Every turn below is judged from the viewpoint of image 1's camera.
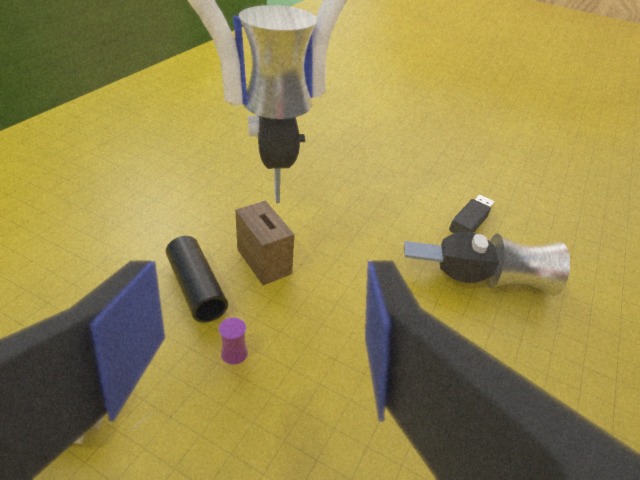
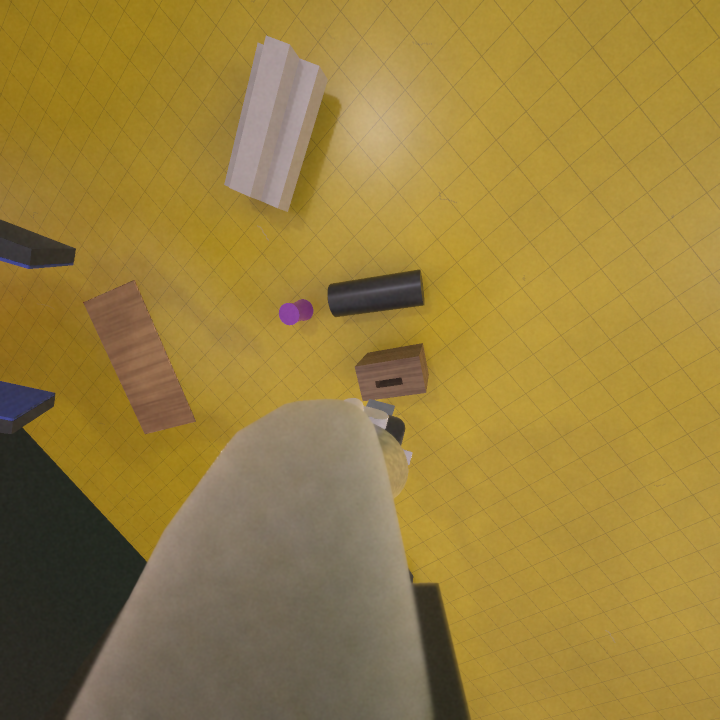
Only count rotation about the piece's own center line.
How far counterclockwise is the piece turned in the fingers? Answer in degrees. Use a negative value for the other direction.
-16
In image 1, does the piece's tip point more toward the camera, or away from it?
away
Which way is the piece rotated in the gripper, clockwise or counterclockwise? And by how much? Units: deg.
16 degrees clockwise
